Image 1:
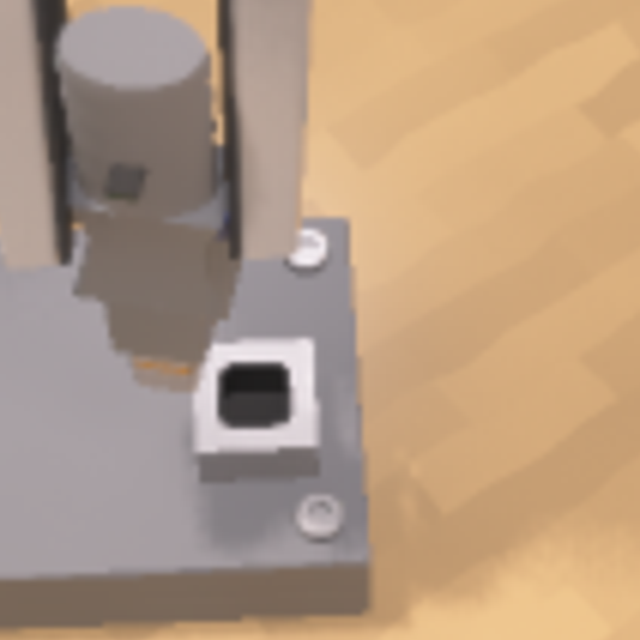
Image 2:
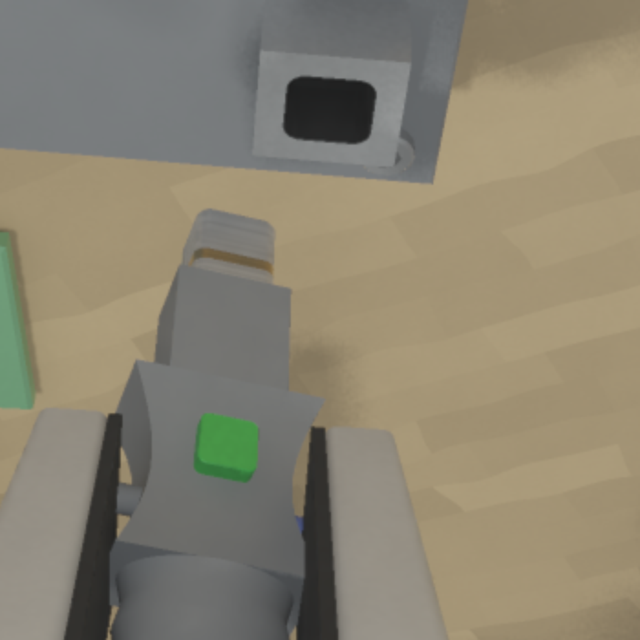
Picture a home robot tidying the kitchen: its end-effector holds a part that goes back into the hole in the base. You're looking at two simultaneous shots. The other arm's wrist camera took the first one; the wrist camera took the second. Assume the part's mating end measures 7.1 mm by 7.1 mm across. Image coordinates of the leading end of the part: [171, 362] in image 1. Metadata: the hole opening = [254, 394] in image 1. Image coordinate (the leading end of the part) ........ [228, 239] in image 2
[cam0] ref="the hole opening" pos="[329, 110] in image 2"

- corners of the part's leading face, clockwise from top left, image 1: [146, 328], [211, 338], [197, 397], [131, 386]
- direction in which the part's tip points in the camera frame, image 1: [-0.01, 0.50, 0.87]
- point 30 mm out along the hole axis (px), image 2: [317, 373]
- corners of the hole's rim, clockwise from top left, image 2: [288, 75], [377, 82], [368, 144], [282, 137]
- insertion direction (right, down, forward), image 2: [0.07, -0.70, 0.71]
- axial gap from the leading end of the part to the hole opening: 14.2 mm
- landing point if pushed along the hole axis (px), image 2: [239, 126]
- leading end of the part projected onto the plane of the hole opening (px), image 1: [182, 422]
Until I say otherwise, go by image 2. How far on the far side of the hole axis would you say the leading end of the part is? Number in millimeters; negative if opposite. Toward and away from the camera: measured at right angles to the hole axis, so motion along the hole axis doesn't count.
2.9
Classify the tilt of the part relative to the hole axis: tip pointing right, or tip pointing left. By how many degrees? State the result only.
1° left
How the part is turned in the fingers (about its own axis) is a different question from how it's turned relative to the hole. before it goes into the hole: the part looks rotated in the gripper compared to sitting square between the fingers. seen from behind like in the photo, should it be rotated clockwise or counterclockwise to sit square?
counterclockwise
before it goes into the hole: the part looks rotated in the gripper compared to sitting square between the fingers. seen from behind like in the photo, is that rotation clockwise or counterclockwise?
clockwise
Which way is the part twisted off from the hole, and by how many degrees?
Clockwise, 13°
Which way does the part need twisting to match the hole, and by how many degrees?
Counterclockwise, 13°
